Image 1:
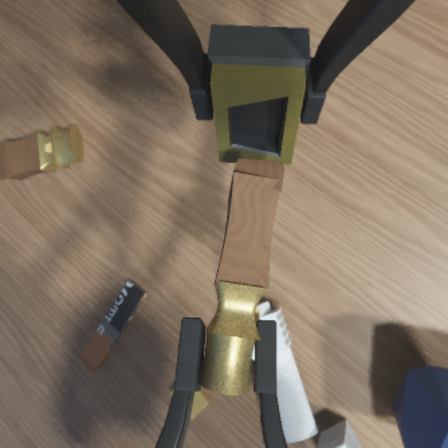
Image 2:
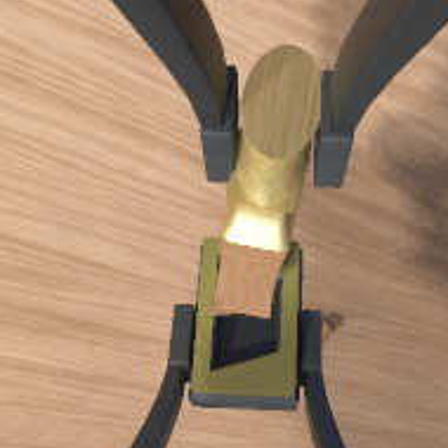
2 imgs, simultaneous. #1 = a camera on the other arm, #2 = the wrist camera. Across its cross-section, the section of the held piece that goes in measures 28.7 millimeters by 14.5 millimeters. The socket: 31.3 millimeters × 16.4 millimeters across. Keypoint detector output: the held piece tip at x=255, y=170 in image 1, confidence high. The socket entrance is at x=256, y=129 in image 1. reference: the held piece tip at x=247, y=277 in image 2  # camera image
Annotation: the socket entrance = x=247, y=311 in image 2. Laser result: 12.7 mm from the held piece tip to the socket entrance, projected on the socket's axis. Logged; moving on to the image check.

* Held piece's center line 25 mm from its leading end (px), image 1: x=244, y=246
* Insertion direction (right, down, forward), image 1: [0.03, -0.88, 0.48]
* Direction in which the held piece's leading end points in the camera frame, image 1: [0.14, -0.95, 0.29]
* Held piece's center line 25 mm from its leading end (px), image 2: x=258, y=222
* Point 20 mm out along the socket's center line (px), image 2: x=246, y=288
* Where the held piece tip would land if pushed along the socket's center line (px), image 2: x=247, y=293
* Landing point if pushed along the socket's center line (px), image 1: x=256, y=138

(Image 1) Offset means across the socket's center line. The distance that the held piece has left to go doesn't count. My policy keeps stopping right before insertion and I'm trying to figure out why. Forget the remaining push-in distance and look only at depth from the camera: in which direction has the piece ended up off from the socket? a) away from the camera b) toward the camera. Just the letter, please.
a

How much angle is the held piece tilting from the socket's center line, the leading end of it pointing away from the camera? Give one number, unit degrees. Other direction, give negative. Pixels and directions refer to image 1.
-11

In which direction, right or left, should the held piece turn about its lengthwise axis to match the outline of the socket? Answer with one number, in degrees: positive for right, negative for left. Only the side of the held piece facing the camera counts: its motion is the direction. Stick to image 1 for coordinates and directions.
-7

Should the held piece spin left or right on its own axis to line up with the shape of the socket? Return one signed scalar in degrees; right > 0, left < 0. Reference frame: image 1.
-7

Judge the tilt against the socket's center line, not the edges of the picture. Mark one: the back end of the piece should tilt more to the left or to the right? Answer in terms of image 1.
right
